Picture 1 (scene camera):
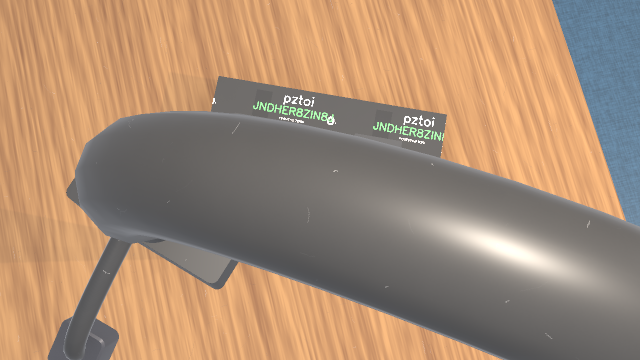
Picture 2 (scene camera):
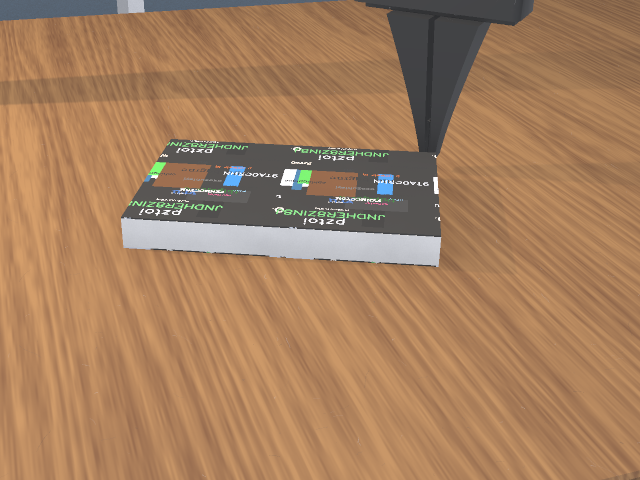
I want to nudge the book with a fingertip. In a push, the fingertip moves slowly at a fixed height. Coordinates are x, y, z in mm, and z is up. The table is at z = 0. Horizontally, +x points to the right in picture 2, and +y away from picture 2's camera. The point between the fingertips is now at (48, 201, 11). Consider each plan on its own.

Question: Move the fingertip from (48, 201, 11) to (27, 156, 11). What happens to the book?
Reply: It slides, and turns clockwise by about 15° (seen from above).

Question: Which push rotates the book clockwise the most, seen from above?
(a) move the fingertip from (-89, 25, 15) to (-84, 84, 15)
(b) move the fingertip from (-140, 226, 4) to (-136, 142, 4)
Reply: (a)

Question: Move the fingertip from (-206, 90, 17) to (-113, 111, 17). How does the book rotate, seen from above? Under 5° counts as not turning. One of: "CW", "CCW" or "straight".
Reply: straight

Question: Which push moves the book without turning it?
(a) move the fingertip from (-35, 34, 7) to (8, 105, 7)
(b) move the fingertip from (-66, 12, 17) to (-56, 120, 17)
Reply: (b)

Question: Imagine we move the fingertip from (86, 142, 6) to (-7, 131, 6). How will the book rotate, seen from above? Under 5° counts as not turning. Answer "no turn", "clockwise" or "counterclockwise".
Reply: no turn

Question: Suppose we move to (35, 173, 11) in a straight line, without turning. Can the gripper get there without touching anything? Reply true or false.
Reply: false

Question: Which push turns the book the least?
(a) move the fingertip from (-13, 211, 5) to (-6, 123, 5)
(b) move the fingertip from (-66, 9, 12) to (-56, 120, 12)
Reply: (b)

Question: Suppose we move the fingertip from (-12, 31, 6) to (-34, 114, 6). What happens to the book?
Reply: It slides, and turns counterclockwise by about 15° (seen from above).

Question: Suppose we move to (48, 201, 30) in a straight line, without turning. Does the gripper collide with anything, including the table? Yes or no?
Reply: No

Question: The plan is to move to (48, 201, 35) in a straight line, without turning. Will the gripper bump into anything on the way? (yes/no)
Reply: no

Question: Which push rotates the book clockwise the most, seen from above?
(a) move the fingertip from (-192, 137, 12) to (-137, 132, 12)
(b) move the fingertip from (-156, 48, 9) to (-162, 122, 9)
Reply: (b)

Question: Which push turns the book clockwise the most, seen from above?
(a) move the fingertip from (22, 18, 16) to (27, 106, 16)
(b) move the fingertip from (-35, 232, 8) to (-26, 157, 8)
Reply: (b)
